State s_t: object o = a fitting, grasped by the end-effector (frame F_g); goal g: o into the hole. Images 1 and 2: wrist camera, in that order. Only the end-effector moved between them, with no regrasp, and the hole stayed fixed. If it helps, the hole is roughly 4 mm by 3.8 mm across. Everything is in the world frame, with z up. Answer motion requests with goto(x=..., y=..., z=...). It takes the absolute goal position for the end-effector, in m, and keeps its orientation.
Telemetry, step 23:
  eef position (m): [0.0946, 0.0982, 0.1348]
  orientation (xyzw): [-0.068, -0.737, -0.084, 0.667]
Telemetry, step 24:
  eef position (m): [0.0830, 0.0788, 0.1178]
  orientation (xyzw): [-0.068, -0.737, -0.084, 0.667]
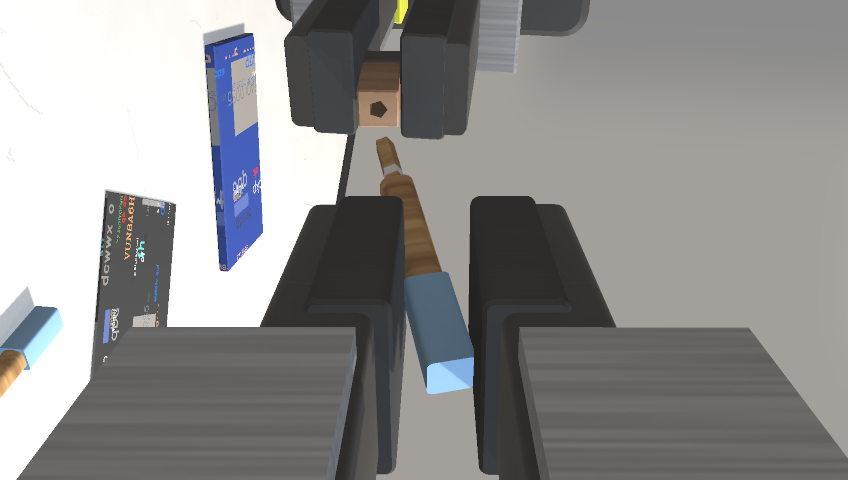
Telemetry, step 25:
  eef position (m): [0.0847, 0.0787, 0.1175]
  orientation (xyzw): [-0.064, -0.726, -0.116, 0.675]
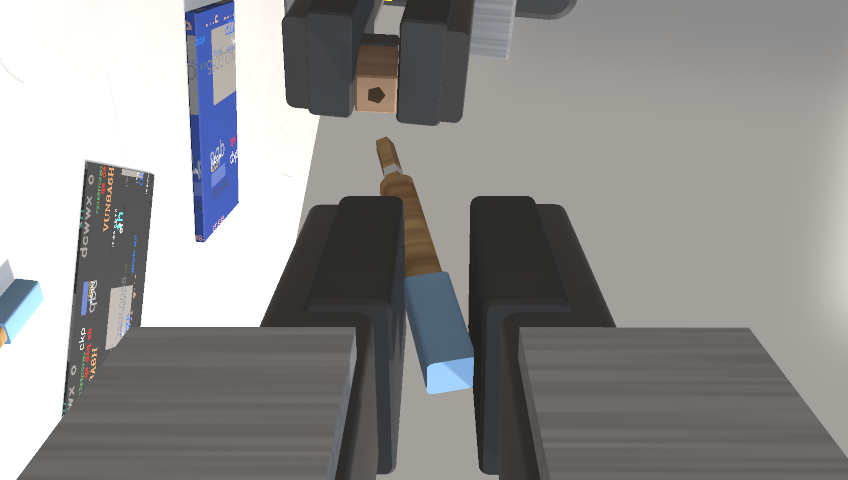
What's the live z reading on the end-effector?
0.1175
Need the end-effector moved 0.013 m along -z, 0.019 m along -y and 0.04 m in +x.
goto(x=0.1247, y=0.0597, z=0.1045)
